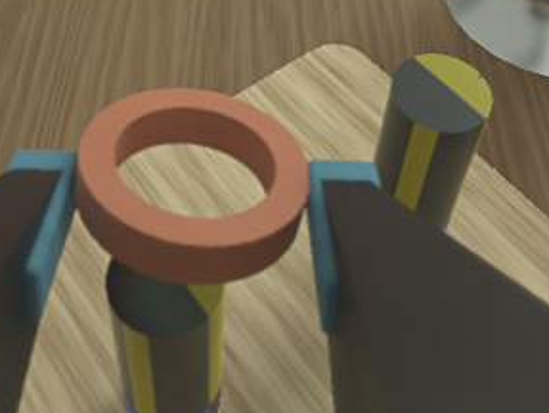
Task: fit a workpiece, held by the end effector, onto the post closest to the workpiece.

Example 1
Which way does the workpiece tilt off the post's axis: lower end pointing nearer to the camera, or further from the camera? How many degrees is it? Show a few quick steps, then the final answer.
Lower end at (189, 196)
10 mm back along its center line: (198, 144)
If it were straight, that would be at (188, 157)
The difference has a component of 15.1 px further from the camera
At about 5.86 px/mm, that's 15.1 / 5.86 = 2.6 mm
Its rear end leans asin(2.6 / 10) = 15° that way, so its lower end points nearer to the camera
=> 15° nearer
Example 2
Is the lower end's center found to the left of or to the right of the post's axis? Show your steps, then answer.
Lower end at (189, 196), post at (165, 277)
Gap along the axis ≈ 11.8 mm
Pushed straight on, it lands at (190, 236)
Its miss has a component of 26.9 px to the right
Scale that way ≈ 6.39 px/mm
Offset = 26.9 / 6.39 = 4.2 mm
=> Right
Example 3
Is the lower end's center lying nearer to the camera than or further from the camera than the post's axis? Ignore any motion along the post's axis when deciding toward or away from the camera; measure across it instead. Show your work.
Lower end at (189, 196), post at (165, 277)
Gap along the axis ≈ 11.8 mm
Pushed straight on, it lands at (190, 236)
Its miss has a component of 39.8 px further from the camera
Scale that way ≈ 5.95 px/mm
Offset = 39.8 / 5.95 = 6.7 mm
=> Further
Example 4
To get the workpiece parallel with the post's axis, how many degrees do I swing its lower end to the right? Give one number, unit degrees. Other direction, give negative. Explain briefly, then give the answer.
Lower end at (189, 196)
10 mm back along its center line: (198, 144)
If it were straight, that would be at (188, 157)
The difference has a component of 11.0 px to the right
At about 6.95 px/mm, that's 11.0 / 6.95 = 1.6 mm
Its rear end leans asin(1.6 / 10) = 9° that way, so its lower end points to the left
=> 9
